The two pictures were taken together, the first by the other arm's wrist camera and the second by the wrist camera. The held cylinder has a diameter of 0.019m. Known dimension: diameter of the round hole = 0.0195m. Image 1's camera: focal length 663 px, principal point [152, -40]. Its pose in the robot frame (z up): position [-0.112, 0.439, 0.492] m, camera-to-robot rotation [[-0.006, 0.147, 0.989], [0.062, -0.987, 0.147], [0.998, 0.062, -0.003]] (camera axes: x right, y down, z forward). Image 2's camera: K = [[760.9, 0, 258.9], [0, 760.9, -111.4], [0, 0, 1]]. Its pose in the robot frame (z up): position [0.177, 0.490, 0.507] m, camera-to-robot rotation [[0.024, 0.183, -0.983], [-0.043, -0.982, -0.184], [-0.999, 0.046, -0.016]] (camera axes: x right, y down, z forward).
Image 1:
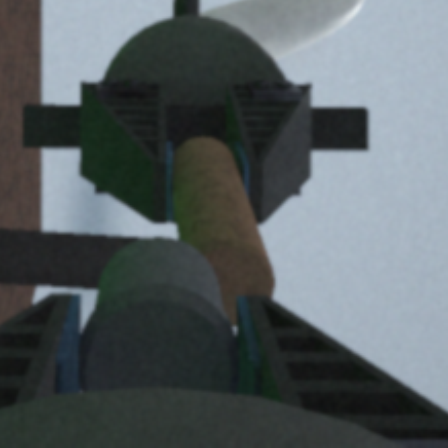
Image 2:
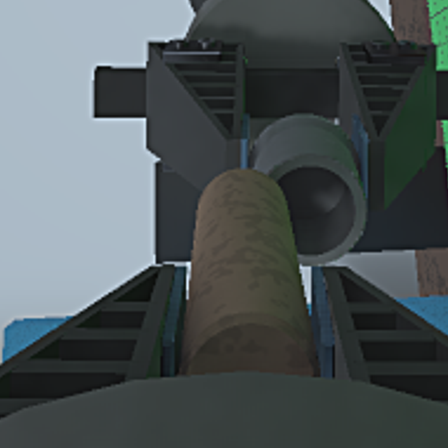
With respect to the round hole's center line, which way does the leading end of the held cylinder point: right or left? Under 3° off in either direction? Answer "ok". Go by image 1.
ok
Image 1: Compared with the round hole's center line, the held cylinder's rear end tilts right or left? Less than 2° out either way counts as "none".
none
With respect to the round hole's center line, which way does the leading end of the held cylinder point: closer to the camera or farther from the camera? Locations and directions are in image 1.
Farther
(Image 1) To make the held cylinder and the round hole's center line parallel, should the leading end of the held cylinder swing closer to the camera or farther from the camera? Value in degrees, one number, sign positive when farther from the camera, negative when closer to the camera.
-4.3
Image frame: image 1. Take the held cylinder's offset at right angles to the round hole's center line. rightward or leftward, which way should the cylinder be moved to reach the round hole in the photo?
leftward
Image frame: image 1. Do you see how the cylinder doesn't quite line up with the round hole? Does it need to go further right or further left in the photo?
It needs to go further left.
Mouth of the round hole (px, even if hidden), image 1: [158, 296]
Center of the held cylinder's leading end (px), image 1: [229, 286]
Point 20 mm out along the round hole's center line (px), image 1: [159, 251]
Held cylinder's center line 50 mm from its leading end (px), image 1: [206, 183]
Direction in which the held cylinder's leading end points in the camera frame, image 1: [0.02, 0.09, -1.00]
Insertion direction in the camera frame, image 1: [-0.01, 0.01, -1.00]
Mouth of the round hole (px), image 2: [310, 210]
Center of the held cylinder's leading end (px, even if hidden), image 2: [242, 212]
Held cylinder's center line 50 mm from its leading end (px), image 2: [247, 342]
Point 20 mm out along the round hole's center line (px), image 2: [318, 258]
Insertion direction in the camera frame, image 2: [-0.01, -0.02, 1.00]
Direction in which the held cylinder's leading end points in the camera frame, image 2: [-0.04, 0.05, 1.00]
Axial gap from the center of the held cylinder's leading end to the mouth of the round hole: 3 mm
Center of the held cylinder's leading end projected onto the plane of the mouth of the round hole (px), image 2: [242, 206]
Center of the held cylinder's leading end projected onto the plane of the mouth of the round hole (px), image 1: [231, 293]
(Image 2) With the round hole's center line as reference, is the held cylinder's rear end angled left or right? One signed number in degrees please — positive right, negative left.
2.0
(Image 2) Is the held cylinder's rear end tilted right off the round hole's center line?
Yes
